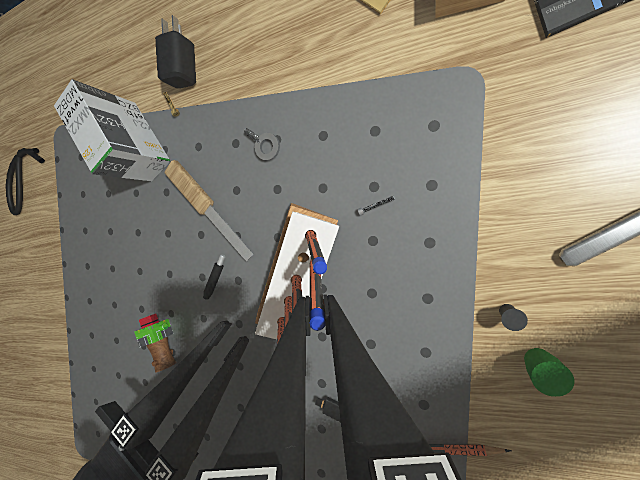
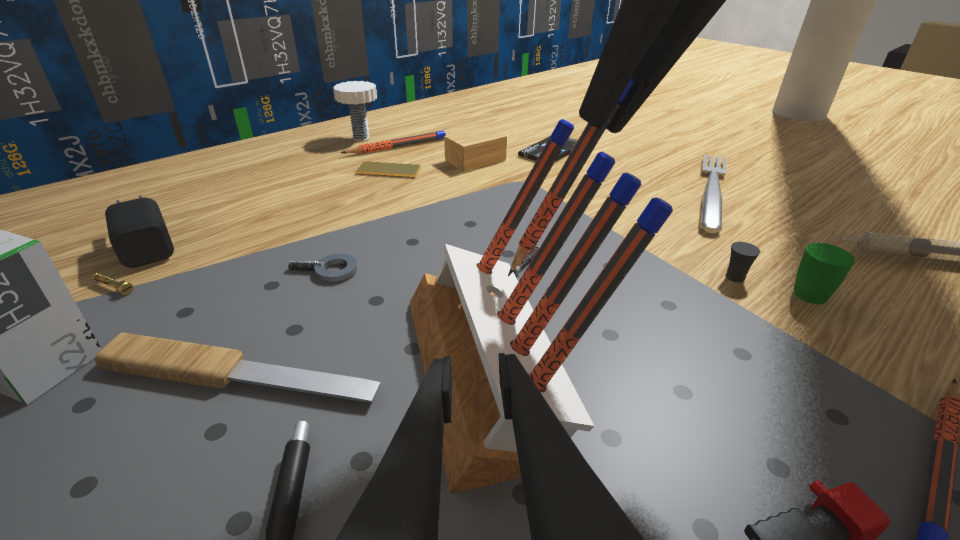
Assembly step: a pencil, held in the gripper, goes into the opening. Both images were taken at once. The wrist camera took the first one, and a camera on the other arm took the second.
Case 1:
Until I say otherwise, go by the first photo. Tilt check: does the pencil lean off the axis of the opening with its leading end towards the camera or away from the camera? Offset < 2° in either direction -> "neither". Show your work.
If it were straight, the pencil would be seen about 17° from end-on
It's seen about 18° from end-on
Its back end leans 18 - 17 = 1° away from the camera, so its leading end points towards the camera
=> neither

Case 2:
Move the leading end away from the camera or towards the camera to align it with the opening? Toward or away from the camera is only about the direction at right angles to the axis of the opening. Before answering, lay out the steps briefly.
The first photo: leading end at (313, 254), opening at (303, 258)
The second photo: leading end at (508, 276), opening at (494, 291)
Let g be the gap along the axis, d the offset away from the first photo's camera, and s the offset to the right in the first photo
s ≈ 8.8 mm
In the first photo it looks -1.3 mm out along the axis: 0.29 g + 0.95 d - 0.06 s = -1.3
In the second photo it looks 9.9 mm out along the axis: 0.9 g - 0.21 d + 0.38 s = 9.9
Solving: g = 6.6 mm, d = -2.8 mm
=> Away

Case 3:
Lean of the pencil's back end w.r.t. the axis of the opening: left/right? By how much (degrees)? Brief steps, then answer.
Leading end at (313, 254)
50 mm back along its center line: (315, 279)
If it were straight, that would be at (319, 277)
The difference has a component of 5.0 px left
At about 1.58 px/mm, that's 5.0 / 1.58 = 3.2 mm
Its back end leans asin(3.2 / 50) = 4° that way, so its leading end points right
=> Left, 4°
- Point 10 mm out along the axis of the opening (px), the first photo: (303, 261)
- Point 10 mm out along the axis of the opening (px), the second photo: (504, 275)
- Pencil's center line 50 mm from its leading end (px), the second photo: (559, 189)
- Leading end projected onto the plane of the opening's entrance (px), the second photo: (502, 286)
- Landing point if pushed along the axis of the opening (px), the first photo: (313, 252)

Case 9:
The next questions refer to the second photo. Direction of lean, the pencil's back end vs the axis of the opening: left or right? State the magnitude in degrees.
0°

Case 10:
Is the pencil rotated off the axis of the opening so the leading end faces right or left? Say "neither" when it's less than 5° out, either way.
neither
